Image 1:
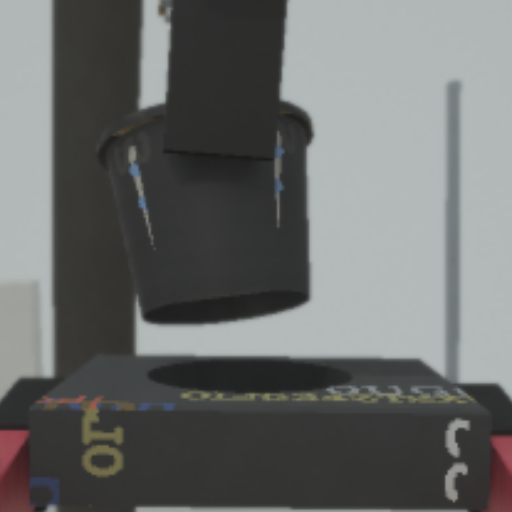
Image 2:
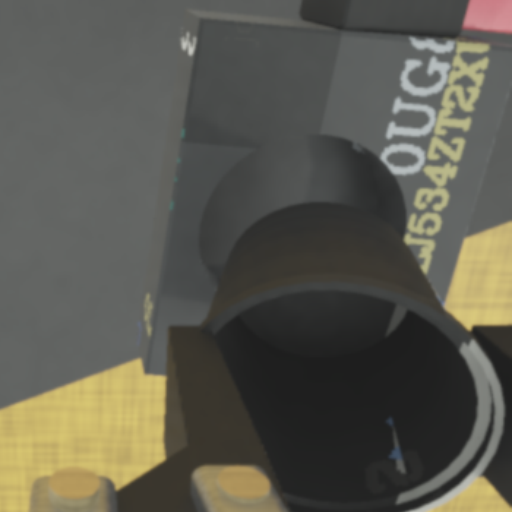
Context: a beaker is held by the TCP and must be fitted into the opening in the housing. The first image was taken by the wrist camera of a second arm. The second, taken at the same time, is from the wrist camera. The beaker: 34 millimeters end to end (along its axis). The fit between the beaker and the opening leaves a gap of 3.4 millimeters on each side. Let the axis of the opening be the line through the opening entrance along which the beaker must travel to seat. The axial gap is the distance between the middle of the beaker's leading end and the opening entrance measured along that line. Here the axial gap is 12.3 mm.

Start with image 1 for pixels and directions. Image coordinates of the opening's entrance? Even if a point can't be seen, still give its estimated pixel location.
(249, 374)

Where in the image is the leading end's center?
(226, 309)

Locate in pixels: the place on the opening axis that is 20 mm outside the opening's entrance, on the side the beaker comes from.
(250, 269)

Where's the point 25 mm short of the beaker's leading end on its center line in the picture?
(211, 183)

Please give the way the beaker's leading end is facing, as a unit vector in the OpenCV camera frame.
[0.13, 0.98, -0.17]

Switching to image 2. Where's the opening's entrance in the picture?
(302, 234)

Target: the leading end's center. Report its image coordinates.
(317, 284)

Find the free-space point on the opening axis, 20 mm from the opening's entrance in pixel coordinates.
(340, 279)

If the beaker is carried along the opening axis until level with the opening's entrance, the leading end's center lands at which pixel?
(296, 255)

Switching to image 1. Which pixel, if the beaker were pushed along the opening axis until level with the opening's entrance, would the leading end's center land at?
(225, 374)

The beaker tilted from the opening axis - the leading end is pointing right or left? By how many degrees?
right, 8°

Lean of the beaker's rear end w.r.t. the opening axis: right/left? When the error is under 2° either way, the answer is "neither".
left

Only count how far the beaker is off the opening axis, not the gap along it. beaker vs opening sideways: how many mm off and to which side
4.5 mm, left

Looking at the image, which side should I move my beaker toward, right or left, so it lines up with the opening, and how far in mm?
Right, 4.5 mm

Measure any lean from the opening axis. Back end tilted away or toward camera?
away

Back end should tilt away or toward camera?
toward

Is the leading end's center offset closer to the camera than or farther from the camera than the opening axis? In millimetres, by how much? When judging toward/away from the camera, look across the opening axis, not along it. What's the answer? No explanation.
farther, 0.2 mm
